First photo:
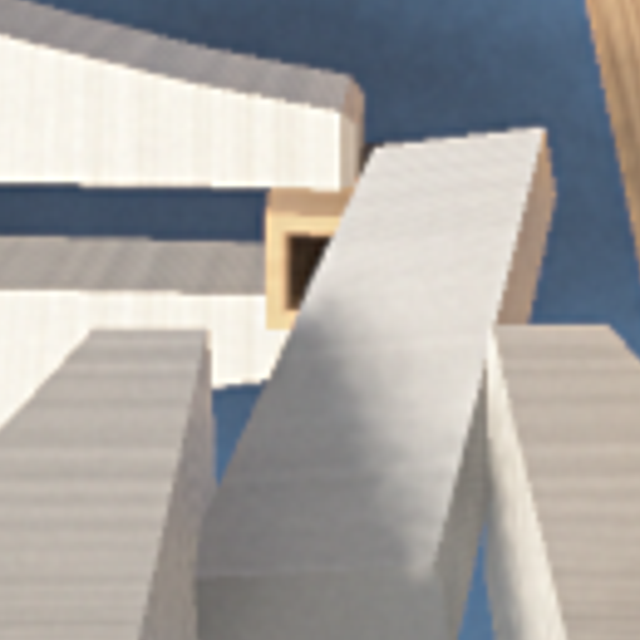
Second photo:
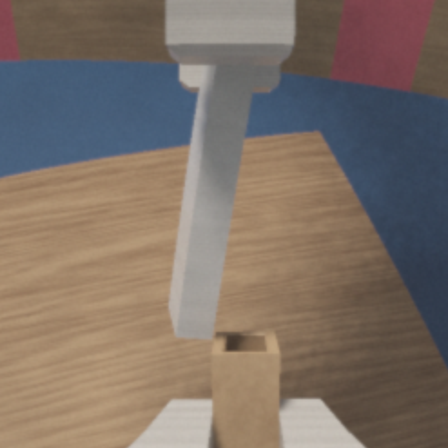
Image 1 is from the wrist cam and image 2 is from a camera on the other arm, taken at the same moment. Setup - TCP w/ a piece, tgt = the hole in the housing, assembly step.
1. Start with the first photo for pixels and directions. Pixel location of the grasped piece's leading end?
x=465, y=170

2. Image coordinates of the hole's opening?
x=374, y=274

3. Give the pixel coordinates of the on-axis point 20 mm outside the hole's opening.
x=379, y=368

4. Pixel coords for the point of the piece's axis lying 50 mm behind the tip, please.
x=326, y=580

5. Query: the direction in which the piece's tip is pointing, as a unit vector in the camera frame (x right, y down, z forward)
[0.16, -0.48, 0.86]

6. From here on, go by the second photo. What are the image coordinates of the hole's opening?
x=245, y=341

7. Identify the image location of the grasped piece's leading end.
x=189, y=322

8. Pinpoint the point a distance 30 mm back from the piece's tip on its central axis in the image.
x=218, y=125

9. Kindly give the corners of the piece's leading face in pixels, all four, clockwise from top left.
x=168, y=306, x=200, y=308, x=212, y=339, x=175, y=337

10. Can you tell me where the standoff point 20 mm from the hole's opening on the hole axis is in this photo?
x=245, y=201

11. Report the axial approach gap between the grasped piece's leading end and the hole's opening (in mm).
1.8 mm

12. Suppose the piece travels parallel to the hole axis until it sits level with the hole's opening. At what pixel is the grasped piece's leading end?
x=189, y=333

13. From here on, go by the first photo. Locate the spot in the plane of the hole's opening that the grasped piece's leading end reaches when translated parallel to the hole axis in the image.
x=463, y=164

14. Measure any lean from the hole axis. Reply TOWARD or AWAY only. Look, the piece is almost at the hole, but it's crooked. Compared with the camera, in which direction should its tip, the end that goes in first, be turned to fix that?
AWAY

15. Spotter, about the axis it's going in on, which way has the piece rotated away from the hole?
Counterclockwise

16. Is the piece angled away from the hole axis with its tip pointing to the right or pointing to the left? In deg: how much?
Right, 12.4 degrees

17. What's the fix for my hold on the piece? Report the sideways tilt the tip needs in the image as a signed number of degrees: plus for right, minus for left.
-12.4°

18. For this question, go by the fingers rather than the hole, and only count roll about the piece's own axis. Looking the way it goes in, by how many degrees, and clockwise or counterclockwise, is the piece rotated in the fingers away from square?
It's rotated 11.6° counterclockwise away from square.

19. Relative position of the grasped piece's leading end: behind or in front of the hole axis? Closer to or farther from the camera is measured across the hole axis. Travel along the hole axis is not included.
In front

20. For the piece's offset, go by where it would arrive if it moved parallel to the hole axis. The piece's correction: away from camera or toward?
Away from the camera.

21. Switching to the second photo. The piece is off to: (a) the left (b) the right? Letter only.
a

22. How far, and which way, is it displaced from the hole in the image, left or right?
8.3 mm left
